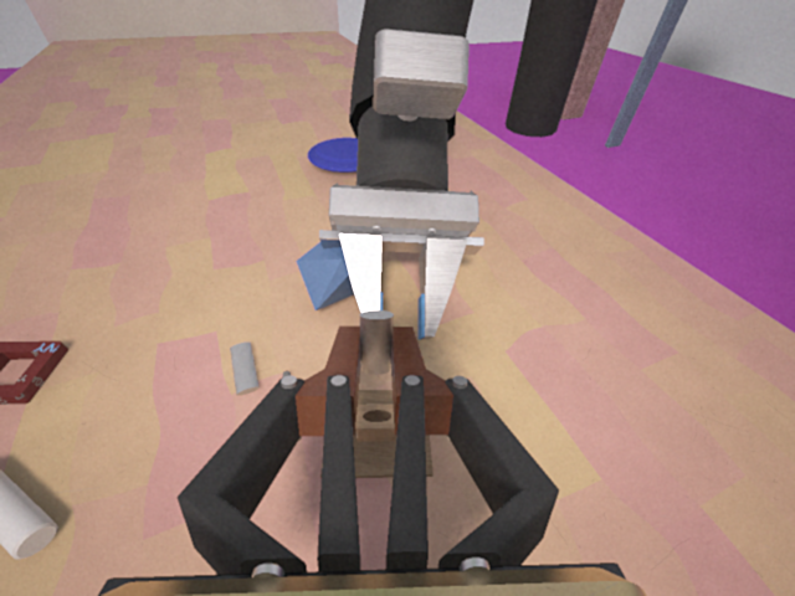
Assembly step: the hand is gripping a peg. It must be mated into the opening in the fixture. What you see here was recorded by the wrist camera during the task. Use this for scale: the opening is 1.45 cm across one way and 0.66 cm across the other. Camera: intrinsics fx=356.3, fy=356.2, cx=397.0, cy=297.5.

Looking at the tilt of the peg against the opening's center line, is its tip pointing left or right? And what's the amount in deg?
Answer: Left, 1°

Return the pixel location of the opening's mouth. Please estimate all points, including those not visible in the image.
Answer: [377, 416]

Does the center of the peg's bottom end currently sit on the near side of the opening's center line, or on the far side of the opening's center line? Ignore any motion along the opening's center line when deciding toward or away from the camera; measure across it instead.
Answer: Far side

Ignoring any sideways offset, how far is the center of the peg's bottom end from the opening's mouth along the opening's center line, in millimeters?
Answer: 34.3 mm

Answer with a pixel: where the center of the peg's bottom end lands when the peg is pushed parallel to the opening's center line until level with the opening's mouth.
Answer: [376, 407]

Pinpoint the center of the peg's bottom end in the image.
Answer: [375, 370]

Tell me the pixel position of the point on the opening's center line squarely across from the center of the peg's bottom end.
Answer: [376, 378]

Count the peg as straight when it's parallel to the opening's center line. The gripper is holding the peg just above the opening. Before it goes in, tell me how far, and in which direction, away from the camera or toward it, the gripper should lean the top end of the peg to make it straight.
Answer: 2 degrees, toward the camera

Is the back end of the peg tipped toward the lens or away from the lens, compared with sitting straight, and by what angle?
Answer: Away from the lens, 2°

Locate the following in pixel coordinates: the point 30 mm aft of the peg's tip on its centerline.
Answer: [376, 323]

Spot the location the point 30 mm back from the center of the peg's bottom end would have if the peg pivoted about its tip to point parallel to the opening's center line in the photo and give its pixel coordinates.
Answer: [374, 325]

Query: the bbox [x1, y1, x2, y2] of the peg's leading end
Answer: [361, 365, 389, 374]
